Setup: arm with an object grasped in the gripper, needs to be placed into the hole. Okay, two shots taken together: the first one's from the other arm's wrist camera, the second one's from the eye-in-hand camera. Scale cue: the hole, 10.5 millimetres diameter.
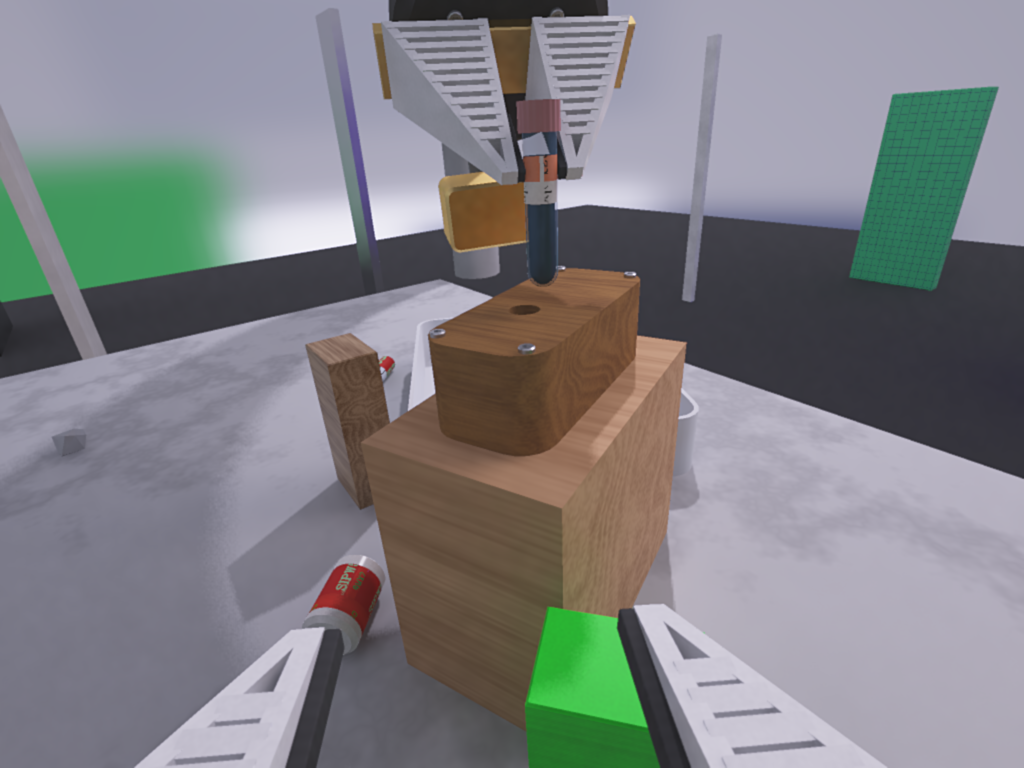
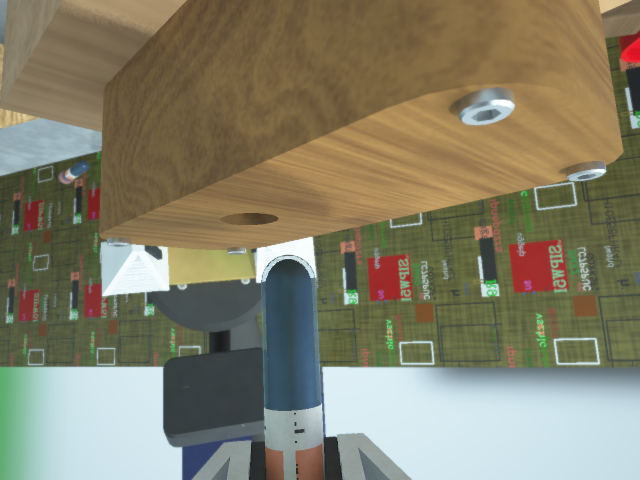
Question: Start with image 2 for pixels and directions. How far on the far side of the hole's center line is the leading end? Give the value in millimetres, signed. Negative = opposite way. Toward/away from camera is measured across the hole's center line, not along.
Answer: -0.8

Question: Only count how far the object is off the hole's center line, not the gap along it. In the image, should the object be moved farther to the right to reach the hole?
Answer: No

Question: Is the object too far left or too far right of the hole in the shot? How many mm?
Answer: Right, 6.6 mm
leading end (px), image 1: (543, 286)
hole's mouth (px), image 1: (524, 309)
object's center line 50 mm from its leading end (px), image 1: (538, 111)
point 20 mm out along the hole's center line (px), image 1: (521, 247)
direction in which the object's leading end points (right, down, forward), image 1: [0.05, 0.90, 0.44]
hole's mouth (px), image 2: (249, 219)
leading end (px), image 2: (287, 255)
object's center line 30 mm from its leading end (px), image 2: (294, 430)
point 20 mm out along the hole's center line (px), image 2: (252, 330)
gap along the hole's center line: 7.0 mm
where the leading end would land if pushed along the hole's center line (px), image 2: (286, 217)
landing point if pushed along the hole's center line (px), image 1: (543, 307)

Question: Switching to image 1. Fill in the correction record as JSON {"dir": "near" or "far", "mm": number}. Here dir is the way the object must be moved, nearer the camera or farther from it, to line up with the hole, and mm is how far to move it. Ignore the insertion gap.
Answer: {"dir": "near", "mm": 1.9}
